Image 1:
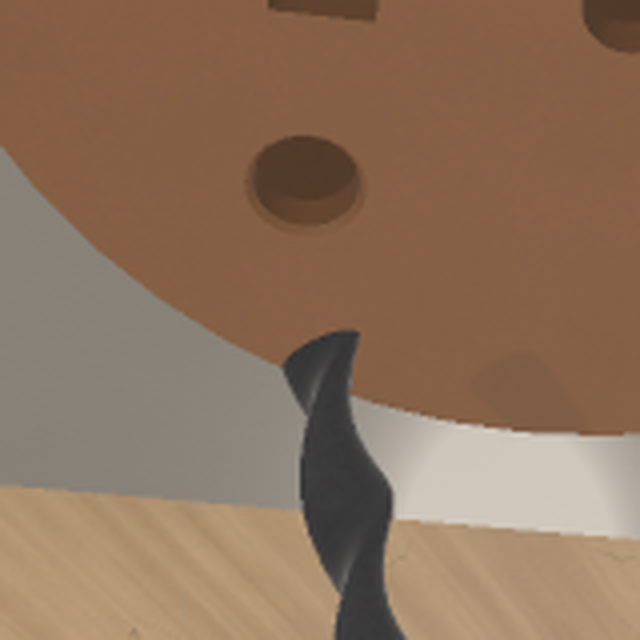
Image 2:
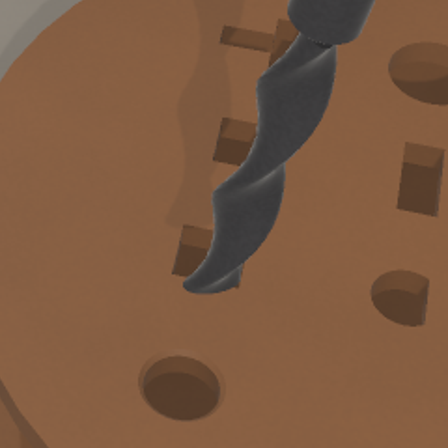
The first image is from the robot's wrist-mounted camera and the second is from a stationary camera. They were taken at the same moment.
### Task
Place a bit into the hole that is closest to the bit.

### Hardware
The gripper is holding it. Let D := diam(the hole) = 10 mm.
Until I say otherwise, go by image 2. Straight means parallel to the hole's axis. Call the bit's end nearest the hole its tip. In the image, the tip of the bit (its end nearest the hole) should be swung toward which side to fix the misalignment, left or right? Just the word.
right

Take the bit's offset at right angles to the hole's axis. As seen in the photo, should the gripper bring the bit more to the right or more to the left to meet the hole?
It should bring it more to the left.
